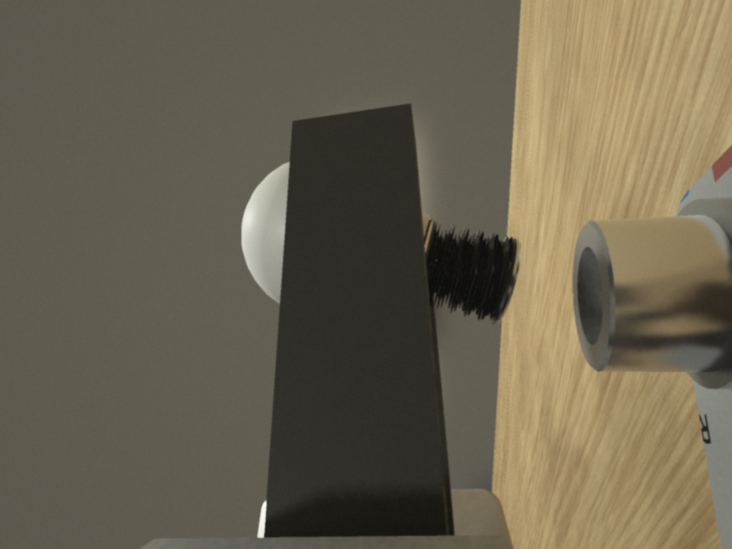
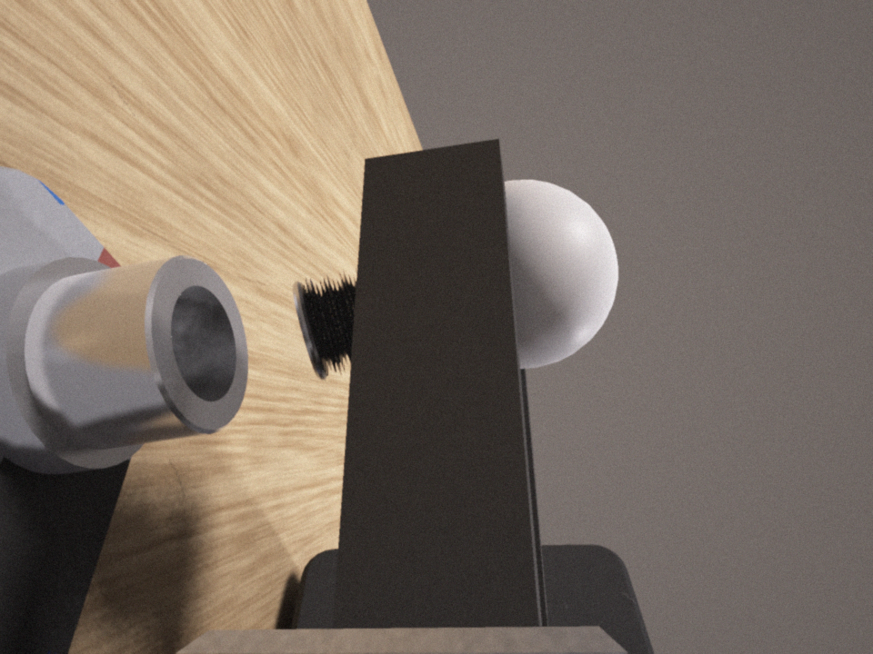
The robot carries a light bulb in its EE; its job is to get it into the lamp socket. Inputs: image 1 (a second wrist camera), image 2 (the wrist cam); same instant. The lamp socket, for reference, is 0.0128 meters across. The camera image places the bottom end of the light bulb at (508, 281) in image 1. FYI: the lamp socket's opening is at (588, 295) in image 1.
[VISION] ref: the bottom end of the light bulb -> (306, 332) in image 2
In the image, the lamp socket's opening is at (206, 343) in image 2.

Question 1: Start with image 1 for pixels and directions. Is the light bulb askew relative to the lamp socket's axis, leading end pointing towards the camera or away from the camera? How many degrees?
4° away
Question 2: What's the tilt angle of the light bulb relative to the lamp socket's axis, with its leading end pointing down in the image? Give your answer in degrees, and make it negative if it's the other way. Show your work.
Leading end at (508, 281)
30 mm back along its center line: (292, 228)
If it were straight, that would be at (290, 288)
The difference has a component of 57.9 px up in the image
At about 7.06 px/mm, that's 57.9 / 7.06 = 8.2 mm
Its rear end leans asin(8.2 / 30) = 16° that way, so its leading end points down in the image
Answer: 16
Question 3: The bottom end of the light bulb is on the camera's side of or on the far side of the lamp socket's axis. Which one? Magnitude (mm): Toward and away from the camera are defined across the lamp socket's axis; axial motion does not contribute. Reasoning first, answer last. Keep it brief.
Image 1: leading end at (508, 281), lamp socket at (588, 295)
Image 2: leading end at (306, 332), lamp socket at (206, 343)
Let g be the gap along the axis, d the offset away from image 1's camera, and s the offset downward in image 1
s ≈ -2.1 mm
In image 1 it looks 9.5 mm out along the axis: 0.97 g + 0.23 d = 9.5
In image 2 it looks 0.6 mm across the axis (down is positive): -0.83 d + 0.56 s = 0.6
Solving: g = 10.3 mm, d = -2.1 mm
Answer: 2.1 mm to the camera's side
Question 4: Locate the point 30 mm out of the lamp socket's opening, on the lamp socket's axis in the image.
(364, 300)
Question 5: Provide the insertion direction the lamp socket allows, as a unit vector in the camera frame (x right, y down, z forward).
[0.98, -0.03, -0.20]
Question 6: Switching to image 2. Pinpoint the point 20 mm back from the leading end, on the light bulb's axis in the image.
(475, 287)
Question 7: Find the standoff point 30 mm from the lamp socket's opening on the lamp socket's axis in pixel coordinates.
(477, 298)
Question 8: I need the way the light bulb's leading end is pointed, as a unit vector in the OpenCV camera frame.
[-0.96, 0.26, -0.14]
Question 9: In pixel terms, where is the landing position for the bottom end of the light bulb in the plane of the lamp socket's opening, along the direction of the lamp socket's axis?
(220, 346)
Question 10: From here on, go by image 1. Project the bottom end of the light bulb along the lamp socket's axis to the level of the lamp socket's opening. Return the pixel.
(592, 279)
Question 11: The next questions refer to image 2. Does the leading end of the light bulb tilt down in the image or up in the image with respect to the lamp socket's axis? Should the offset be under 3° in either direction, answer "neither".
Down
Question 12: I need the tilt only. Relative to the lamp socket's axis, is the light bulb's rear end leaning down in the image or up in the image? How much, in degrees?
5° up
